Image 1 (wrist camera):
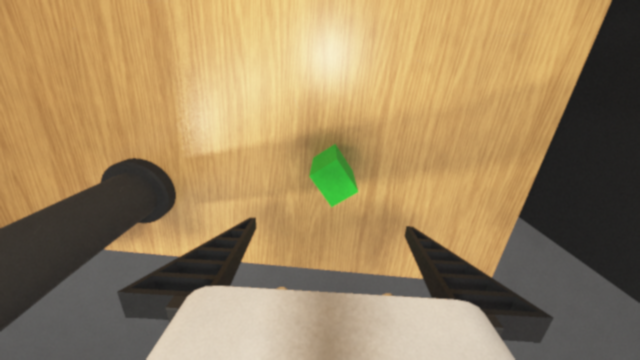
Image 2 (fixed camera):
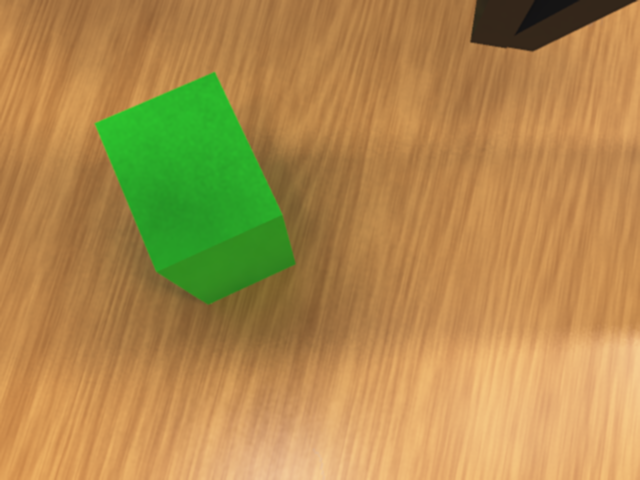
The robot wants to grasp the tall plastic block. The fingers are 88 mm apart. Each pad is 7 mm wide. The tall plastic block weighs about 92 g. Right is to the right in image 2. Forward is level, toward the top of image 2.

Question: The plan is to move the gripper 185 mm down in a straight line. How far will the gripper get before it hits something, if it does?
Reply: About 179 mm
